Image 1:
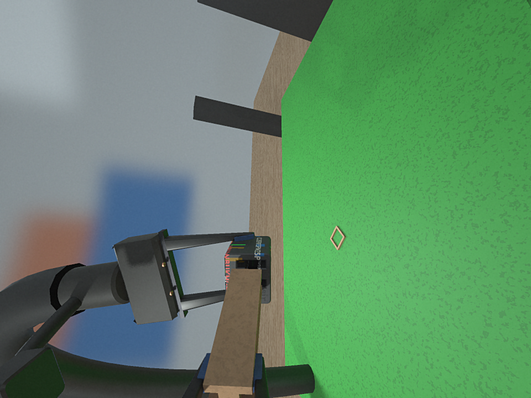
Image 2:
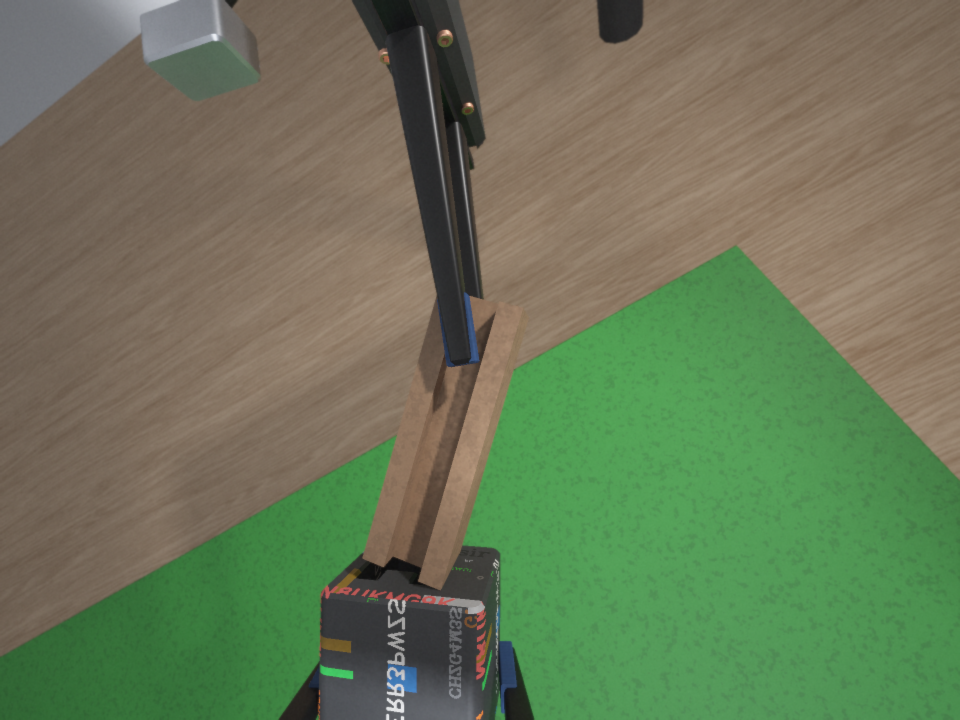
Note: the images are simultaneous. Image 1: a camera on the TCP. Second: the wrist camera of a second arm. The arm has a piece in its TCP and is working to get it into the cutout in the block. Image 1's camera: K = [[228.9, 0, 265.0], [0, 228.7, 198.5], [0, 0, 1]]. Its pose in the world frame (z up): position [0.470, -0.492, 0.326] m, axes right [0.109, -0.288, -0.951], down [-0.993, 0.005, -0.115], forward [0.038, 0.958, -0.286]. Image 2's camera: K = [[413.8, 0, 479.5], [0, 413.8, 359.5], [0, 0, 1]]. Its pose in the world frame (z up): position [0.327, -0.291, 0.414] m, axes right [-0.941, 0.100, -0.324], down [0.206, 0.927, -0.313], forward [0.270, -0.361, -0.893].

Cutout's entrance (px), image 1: (251, 274)
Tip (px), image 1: (247, 280)
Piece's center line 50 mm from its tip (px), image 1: (239, 331)
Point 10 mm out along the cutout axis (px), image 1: (250, 279)
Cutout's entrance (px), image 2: (408, 561)
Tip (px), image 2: (415, 554)
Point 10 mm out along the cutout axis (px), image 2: (408, 533)
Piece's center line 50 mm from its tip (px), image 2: (454, 417)
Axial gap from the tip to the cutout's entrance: 4.3 mm
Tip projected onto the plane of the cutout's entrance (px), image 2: (414, 567)
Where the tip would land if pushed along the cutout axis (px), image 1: (247, 277)

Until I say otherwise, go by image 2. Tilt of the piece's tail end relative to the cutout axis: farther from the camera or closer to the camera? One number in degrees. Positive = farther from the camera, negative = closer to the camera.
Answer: -7

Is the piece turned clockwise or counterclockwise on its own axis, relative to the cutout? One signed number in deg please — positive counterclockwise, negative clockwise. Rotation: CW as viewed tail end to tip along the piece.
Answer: 0

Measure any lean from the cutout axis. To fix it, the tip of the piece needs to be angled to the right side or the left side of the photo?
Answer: It needs to be angled to the right side.

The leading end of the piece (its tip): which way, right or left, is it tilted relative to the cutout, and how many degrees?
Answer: Left, 15°

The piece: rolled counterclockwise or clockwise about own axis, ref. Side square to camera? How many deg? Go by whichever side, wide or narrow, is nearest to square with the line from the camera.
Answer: Clockwise, 11 degrees

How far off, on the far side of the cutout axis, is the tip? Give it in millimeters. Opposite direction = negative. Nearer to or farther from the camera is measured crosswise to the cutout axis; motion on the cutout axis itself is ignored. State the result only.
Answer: -4.6

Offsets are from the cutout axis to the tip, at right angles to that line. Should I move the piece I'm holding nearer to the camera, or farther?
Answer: I should move it farther.

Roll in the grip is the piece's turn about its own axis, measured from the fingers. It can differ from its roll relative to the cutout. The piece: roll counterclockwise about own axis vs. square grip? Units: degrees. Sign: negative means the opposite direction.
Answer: 0

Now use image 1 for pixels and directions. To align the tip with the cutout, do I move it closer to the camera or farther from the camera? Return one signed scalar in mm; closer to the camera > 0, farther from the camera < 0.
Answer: 4.4
